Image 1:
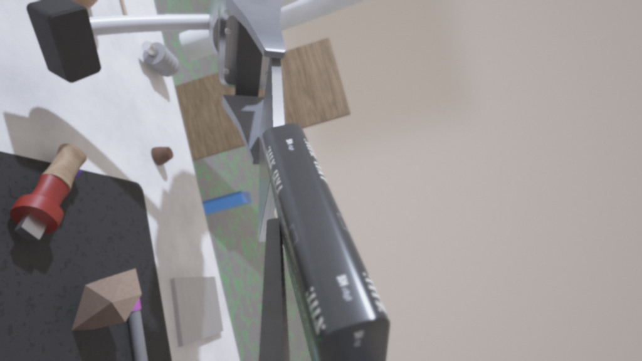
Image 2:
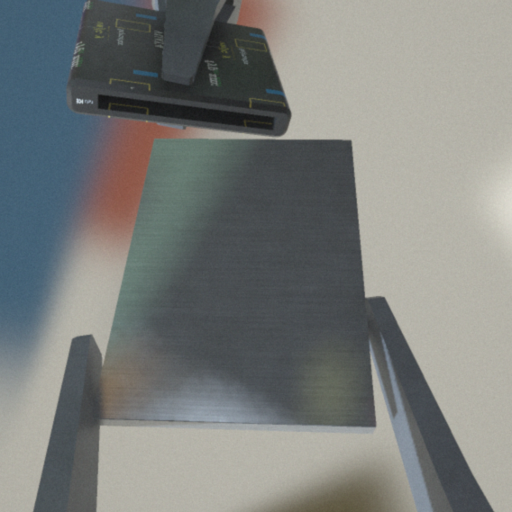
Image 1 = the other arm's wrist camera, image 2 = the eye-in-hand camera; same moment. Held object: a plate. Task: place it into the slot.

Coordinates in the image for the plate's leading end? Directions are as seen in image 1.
(270, 205)
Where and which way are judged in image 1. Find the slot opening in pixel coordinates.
(294, 215)
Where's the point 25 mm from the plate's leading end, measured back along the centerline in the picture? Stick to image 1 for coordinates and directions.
(270, 170)
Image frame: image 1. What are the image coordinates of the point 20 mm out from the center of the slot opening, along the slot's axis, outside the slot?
(285, 185)
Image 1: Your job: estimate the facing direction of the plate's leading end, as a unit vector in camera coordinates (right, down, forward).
[0.10, 0.74, -0.66]
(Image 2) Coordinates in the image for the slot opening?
(190, 113)
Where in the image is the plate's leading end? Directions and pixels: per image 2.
(252, 144)
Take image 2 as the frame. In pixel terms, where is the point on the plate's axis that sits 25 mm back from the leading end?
(248, 197)
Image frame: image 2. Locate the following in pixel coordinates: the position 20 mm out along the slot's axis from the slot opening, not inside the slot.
(193, 142)
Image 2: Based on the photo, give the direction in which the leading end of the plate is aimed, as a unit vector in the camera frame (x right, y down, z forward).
[0.04, -0.82, 0.58]
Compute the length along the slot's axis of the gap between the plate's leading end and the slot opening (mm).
30
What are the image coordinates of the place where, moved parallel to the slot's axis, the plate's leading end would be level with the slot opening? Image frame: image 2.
(242, 100)
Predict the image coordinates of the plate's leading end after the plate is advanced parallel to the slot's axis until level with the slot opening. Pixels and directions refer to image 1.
(281, 249)
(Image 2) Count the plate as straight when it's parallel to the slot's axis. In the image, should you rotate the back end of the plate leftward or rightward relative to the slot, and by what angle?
Rightward, 11°
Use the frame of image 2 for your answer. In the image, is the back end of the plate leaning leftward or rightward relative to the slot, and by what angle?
Leftward, 11°
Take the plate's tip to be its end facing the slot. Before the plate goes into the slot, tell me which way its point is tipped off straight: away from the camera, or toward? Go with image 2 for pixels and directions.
Toward
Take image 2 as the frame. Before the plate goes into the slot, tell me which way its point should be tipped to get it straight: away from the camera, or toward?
Away
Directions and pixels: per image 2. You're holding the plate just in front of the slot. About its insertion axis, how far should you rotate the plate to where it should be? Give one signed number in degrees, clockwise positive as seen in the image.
+15°
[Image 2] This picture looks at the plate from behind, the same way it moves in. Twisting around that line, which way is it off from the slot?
Counterclockwise.
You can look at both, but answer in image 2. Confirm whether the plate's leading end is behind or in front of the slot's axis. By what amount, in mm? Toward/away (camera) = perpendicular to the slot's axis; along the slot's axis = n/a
2 mm in front
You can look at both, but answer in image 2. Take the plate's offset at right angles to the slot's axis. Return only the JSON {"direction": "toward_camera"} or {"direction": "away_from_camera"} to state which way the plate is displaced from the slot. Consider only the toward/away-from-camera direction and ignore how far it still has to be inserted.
{"direction": "toward_camera"}
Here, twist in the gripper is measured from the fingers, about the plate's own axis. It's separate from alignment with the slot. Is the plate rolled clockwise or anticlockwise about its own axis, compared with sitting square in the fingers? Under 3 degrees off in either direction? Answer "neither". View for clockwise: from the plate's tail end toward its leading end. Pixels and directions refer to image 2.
neither
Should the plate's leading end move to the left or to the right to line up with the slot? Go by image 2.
left
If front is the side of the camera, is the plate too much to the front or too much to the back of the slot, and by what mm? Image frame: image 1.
Too much to the back, 19 mm.
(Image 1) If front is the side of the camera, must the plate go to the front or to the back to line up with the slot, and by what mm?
To the front, 19 mm.
